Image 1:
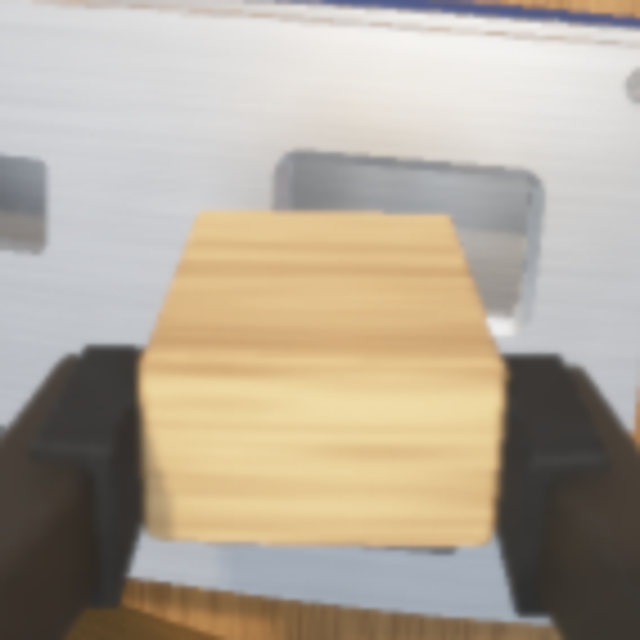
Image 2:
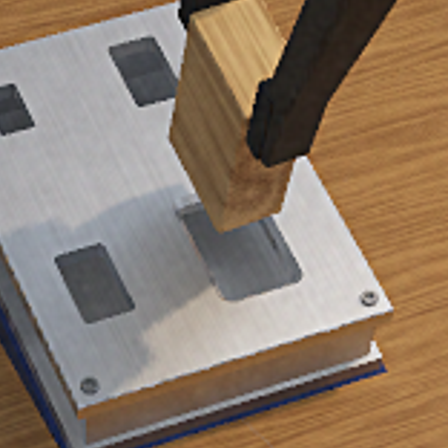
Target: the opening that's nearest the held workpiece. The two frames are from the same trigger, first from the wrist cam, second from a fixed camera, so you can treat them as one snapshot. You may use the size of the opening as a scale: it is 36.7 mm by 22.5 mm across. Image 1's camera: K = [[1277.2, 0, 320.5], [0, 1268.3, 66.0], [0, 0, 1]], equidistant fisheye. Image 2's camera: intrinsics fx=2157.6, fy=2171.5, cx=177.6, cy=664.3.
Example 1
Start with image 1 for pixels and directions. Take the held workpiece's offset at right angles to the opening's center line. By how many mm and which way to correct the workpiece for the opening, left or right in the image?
9 mm right
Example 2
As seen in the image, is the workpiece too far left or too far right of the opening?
Too far left
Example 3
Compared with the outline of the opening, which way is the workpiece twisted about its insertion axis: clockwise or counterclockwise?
It's twisted counterclockwise.
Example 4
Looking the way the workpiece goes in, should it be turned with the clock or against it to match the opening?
With it
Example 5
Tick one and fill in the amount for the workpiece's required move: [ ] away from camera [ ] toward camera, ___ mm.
Toward camera, 4 mm
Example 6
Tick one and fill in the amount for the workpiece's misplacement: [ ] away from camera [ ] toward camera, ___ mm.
Away from camera, 4 mm
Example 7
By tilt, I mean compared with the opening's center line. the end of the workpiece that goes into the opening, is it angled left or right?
left
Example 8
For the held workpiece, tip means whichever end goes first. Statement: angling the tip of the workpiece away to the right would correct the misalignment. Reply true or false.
true
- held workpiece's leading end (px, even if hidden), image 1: (322, 283)
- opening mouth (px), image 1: (404, 244)
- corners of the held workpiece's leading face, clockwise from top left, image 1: (199, 212), (448, 217), (442, 351), (200, 346)
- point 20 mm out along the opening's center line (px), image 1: (394, 284)
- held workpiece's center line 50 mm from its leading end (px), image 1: (321, 437)
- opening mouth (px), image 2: (237, 240)
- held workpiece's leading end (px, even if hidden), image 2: (224, 174)
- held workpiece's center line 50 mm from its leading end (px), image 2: (249, 65)
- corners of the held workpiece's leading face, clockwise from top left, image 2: (168, 137), (229, 117), (280, 211), (218, 232)
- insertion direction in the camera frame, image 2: [-0.06, 0.47, 0.88]
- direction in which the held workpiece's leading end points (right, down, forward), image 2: [-0.11, 0.36, 0.92]
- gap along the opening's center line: 18 mm
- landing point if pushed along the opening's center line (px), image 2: (219, 216)
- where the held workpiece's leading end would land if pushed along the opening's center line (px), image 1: (338, 247)
